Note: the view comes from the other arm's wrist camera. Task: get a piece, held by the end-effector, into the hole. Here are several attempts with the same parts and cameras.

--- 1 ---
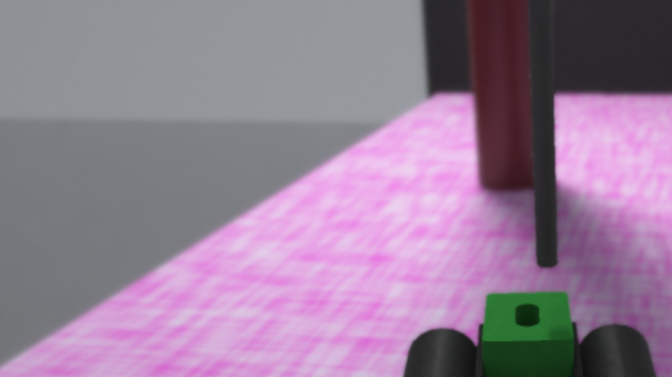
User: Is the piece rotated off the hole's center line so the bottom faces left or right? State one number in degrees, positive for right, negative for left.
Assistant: +1
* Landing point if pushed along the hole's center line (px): [547, 310]

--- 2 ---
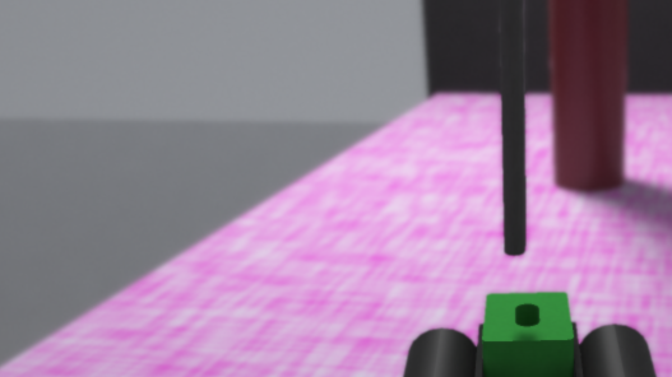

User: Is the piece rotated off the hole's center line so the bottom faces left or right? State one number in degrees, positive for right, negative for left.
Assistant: -1
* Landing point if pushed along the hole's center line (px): [517, 309]

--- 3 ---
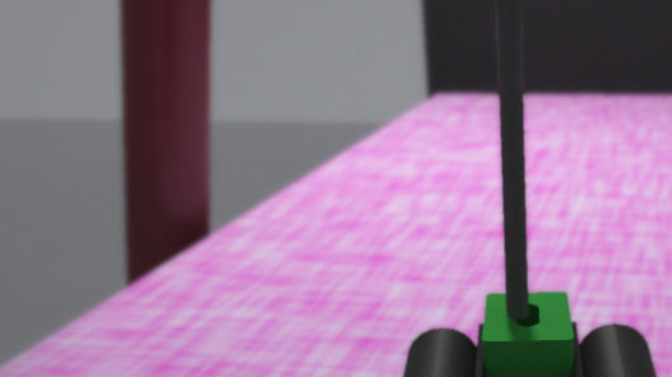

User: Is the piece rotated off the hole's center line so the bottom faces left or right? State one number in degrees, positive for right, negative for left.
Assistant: 0
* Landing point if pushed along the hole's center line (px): [517, 314]

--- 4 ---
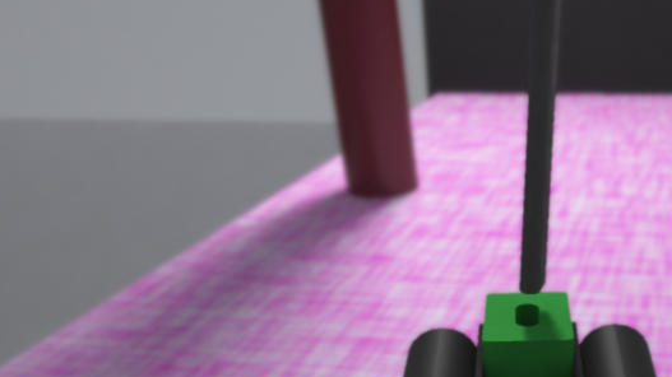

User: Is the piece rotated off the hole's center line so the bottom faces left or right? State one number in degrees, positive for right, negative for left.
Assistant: -4
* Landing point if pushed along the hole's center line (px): [533, 310]

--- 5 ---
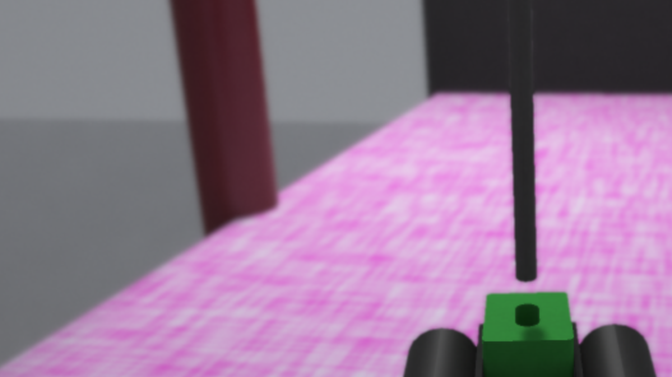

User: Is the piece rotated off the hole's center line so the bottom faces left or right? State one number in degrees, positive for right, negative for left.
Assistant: 0
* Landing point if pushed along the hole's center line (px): [527, 314]

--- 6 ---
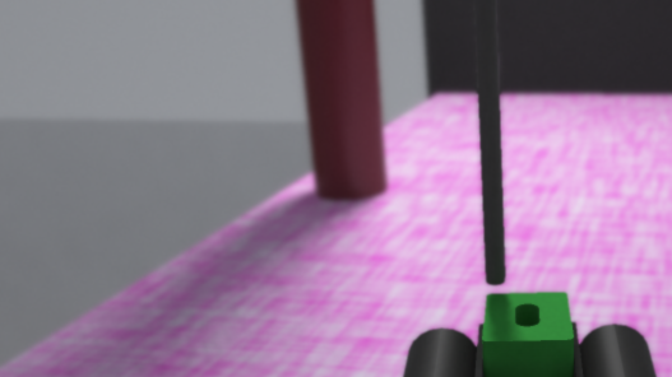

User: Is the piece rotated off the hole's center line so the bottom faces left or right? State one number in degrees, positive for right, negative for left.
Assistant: 0
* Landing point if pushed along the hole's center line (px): [496, 293]

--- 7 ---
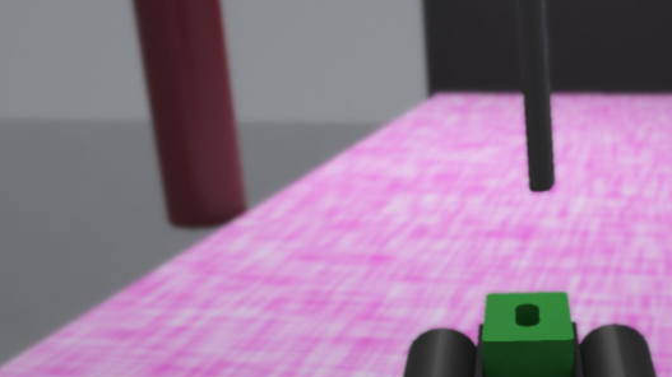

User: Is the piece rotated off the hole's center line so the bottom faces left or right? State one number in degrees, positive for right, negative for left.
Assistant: +2
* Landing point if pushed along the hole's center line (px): [544, 311]

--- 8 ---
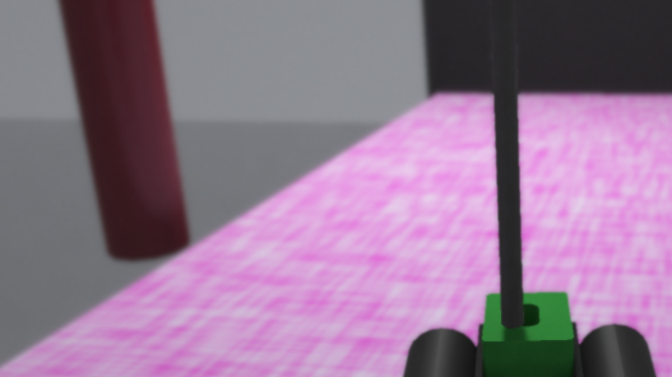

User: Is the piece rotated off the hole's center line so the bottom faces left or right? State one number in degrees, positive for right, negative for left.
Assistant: 0
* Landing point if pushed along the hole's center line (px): [512, 329]
